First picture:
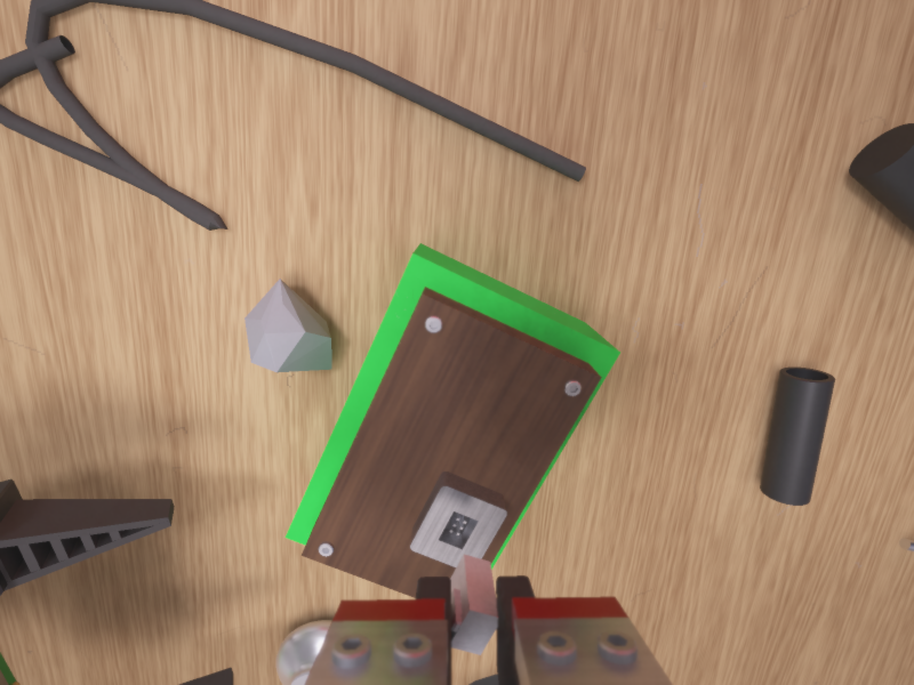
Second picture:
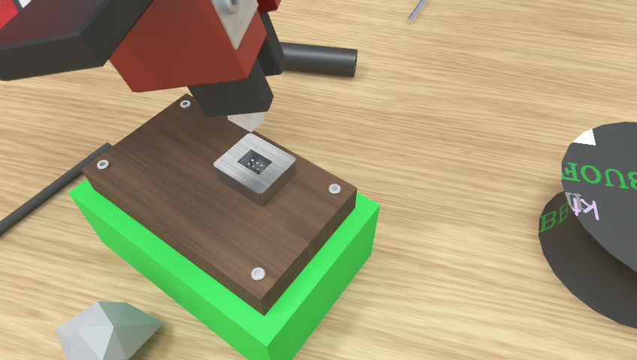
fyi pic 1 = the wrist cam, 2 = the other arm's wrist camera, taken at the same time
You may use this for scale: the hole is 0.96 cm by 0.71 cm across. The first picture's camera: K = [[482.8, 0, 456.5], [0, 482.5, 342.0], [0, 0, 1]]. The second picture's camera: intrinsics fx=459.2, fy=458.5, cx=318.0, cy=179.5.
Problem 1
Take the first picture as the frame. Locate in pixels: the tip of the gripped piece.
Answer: (468, 571)

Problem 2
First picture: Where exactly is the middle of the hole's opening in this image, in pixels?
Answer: (458, 530)

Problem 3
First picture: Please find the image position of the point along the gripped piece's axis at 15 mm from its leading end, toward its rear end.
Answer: (475, 631)

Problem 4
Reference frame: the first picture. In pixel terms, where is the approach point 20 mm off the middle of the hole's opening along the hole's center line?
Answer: (459, 589)

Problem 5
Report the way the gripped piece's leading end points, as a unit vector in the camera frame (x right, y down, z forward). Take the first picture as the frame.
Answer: [-0.06, -0.35, 0.94]

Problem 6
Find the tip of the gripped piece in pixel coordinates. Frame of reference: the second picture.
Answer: (246, 121)

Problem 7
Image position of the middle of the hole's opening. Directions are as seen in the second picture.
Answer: (254, 161)

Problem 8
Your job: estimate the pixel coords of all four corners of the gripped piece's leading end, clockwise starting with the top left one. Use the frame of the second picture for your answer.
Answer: (228, 120), (241, 109), (264, 121), (251, 133)

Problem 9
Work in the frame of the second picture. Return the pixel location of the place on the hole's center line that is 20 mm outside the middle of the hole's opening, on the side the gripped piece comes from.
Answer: (247, 117)

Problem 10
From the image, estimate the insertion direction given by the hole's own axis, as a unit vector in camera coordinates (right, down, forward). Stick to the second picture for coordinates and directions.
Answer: [0.00, 0.63, 0.78]

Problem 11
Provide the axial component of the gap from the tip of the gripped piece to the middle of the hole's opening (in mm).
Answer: 16.2 mm

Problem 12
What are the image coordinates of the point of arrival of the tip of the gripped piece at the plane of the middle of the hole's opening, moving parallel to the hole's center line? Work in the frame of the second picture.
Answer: (252, 156)

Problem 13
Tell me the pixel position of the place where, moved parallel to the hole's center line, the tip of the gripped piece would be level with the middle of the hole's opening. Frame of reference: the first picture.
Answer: (466, 525)

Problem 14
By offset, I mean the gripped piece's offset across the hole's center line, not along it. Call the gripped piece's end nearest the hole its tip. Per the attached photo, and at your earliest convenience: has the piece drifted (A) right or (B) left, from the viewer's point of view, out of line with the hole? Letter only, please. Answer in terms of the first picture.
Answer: A

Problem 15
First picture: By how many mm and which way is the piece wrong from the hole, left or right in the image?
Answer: 2.2 mm right

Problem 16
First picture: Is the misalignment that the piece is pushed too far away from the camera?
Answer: No

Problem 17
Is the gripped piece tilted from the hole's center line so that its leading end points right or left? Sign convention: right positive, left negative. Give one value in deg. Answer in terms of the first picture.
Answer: -2.3

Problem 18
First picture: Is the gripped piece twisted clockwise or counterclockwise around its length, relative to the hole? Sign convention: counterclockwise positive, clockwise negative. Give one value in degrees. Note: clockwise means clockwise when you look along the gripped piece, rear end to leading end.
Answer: 2.5

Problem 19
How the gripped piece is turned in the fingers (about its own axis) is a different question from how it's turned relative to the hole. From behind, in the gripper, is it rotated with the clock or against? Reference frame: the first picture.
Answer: with

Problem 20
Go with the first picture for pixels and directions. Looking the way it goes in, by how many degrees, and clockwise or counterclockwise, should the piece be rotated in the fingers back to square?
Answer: It should be rotated 23.4° counterclockwise back to square.
